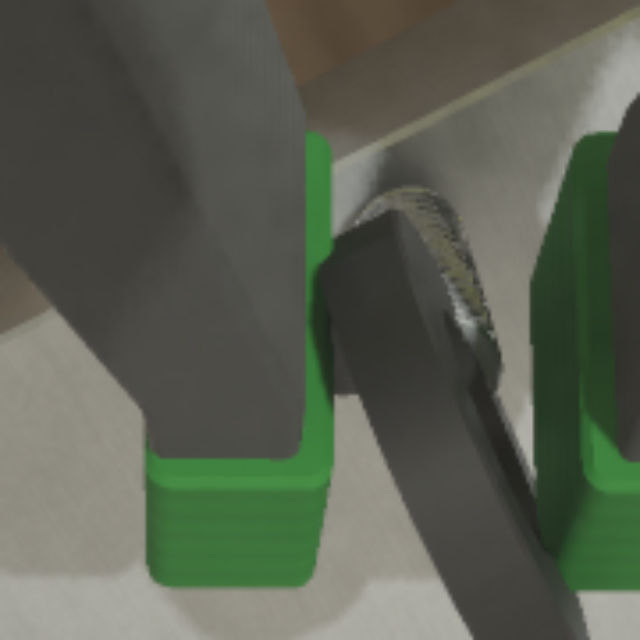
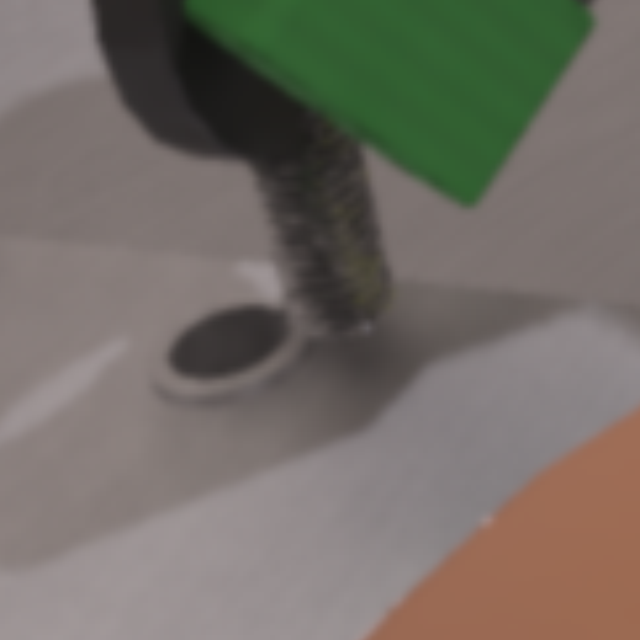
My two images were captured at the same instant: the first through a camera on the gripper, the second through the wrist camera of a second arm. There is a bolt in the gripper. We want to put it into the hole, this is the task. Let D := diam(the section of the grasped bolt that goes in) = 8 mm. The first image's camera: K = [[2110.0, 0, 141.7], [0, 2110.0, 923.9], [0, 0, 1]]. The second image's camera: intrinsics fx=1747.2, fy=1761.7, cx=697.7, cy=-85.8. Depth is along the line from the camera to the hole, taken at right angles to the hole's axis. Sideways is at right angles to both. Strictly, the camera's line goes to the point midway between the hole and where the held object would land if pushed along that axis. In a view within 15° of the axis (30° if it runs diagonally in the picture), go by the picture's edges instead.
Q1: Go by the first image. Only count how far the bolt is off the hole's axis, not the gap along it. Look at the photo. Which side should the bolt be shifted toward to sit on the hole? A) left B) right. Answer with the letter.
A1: A
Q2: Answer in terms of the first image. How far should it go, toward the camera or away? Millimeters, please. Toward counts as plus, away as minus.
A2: -6.5 mm
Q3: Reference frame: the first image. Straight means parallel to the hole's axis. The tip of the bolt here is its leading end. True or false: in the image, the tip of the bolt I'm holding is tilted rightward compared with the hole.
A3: False
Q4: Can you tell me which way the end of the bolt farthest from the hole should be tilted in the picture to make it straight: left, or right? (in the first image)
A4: Left
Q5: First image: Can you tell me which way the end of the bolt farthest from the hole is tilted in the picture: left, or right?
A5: Right
